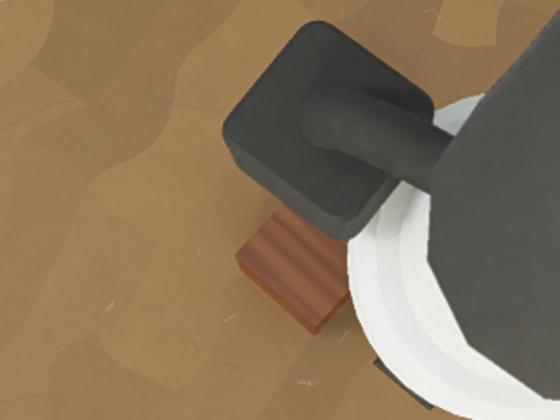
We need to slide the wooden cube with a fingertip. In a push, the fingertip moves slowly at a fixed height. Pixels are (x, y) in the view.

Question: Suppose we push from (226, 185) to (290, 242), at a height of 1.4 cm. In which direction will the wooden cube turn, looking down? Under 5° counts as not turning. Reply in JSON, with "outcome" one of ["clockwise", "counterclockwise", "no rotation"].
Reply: {"outcome": "no rotation"}
